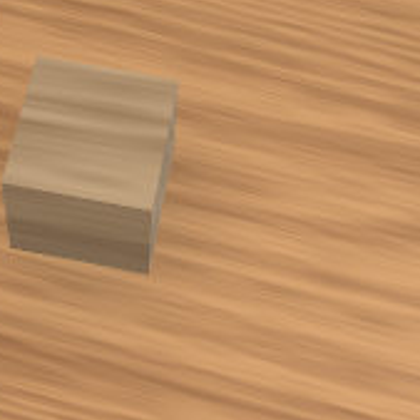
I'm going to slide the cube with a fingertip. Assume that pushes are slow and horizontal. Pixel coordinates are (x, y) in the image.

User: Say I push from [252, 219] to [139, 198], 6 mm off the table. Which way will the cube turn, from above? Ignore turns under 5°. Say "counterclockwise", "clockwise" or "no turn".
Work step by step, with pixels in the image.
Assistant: In the image, it goes mostly left.
The center of mass is at [93, 165]. Projected to the push's height, it's at [93, 190].
The push's line passes through the center of mass.
Pushing left, through the center of mass, slides it with almost no turn.
Answer: no turn
